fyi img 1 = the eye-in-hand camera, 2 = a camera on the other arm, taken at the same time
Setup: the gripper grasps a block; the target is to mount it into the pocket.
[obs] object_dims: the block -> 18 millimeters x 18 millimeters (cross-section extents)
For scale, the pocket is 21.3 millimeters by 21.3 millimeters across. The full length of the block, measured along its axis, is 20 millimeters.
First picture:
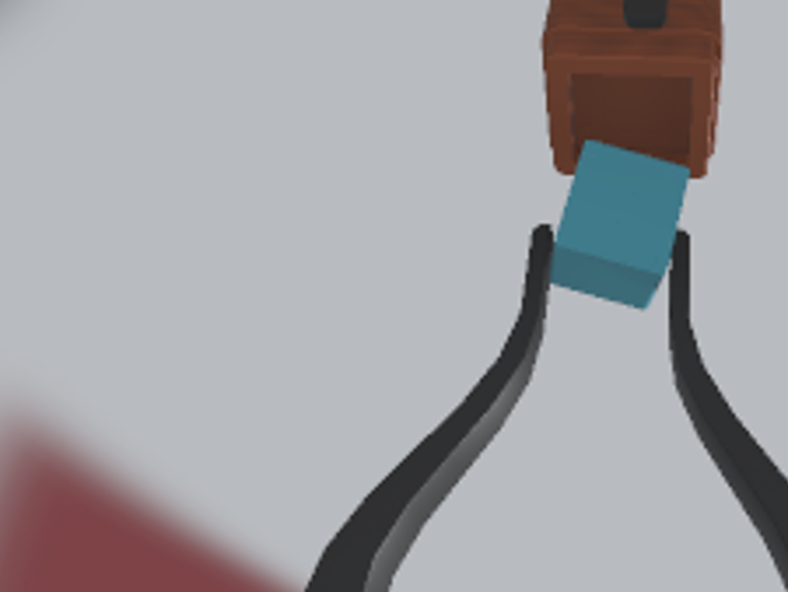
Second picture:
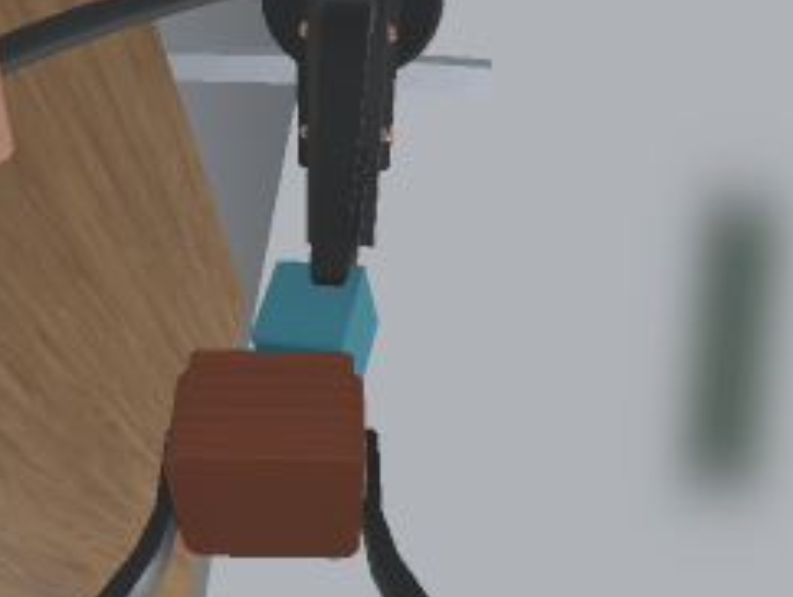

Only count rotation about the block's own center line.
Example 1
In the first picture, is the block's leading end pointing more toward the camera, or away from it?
Away

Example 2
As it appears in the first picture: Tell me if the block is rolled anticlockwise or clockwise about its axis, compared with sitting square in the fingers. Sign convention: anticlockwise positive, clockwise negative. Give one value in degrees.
-9.8

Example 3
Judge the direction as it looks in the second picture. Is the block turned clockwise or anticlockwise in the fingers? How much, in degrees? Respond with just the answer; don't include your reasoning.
9.8° anticlockwise

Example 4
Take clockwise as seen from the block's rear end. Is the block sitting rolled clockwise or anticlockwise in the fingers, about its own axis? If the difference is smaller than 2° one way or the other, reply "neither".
Clockwise

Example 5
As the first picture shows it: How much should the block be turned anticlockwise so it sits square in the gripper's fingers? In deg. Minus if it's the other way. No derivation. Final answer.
9.8
